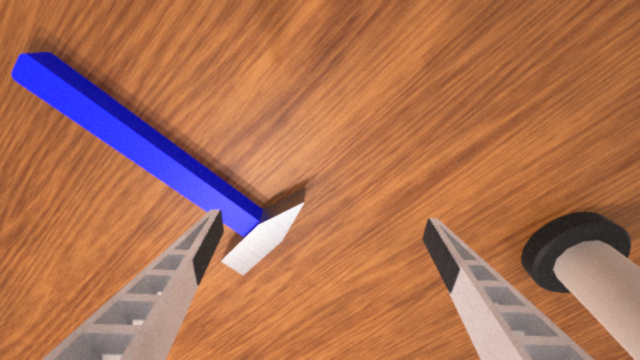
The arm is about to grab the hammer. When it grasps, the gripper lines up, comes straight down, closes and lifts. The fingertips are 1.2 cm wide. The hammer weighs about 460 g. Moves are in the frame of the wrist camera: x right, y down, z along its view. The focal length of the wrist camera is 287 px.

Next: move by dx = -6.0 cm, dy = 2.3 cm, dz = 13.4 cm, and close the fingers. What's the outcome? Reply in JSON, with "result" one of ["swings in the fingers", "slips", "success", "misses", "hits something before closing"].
{"result": "success"}
